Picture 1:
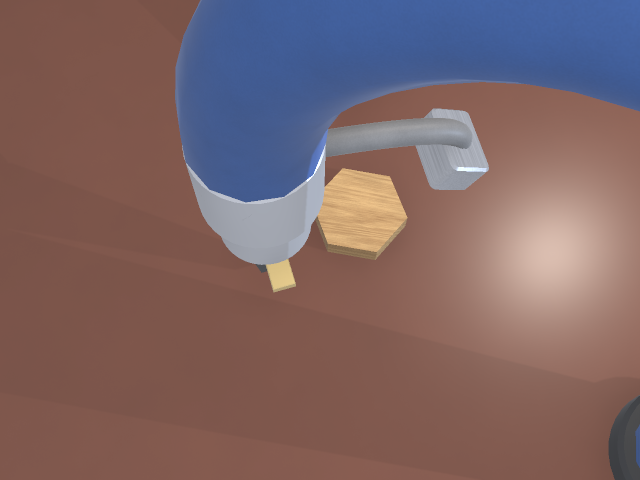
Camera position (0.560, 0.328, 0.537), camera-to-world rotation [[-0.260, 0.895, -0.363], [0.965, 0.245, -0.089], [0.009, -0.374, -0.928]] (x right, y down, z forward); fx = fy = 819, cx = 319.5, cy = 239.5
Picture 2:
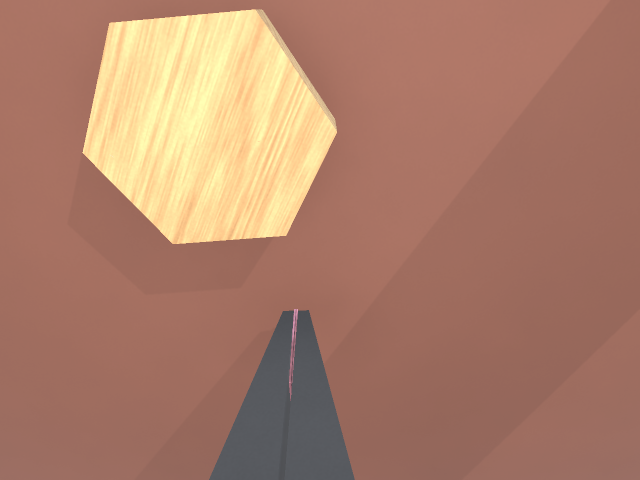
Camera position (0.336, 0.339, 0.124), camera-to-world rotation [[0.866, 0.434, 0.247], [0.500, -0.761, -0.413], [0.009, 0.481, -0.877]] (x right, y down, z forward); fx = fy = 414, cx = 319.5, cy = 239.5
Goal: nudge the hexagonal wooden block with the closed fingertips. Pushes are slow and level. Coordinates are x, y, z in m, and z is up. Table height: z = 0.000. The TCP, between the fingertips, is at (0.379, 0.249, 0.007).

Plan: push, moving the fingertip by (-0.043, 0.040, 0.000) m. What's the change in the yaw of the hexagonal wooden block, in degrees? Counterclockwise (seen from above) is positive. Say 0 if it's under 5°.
0
